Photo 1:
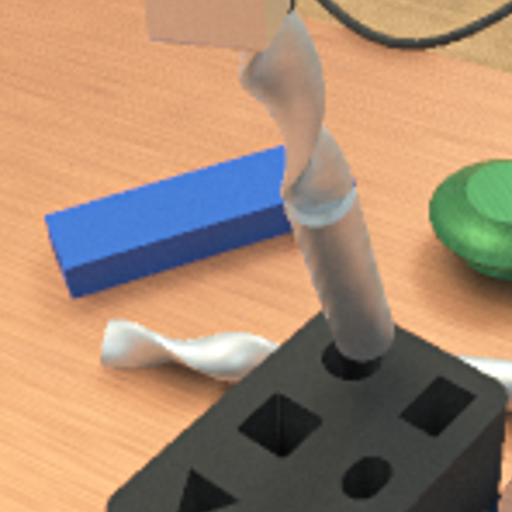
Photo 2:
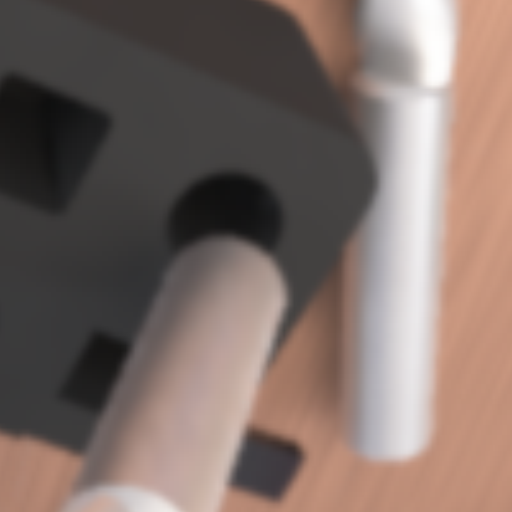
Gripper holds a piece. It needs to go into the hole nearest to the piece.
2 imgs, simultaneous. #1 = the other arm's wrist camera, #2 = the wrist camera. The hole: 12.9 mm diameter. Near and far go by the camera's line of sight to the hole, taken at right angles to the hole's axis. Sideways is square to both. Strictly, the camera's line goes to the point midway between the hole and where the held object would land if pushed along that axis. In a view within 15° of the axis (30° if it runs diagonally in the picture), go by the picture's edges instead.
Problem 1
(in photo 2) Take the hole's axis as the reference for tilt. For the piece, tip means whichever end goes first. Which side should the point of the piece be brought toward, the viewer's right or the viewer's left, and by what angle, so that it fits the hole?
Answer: The viewer's left, 16°
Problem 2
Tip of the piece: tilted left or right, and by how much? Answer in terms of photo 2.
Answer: Right by 16°
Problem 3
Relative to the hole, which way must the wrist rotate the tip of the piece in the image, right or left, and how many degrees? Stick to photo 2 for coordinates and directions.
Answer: Left, 16 degrees
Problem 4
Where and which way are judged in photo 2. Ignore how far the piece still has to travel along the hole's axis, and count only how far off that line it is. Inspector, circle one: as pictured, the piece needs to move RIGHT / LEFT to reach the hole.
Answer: Right
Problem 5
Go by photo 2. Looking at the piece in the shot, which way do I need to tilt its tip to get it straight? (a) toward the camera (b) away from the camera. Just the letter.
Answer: a
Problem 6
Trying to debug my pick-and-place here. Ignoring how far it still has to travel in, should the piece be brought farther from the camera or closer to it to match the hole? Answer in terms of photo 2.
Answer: Closer
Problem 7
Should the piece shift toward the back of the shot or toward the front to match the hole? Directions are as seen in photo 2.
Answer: Toward the front
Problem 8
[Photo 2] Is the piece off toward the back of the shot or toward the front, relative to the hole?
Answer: Toward the back
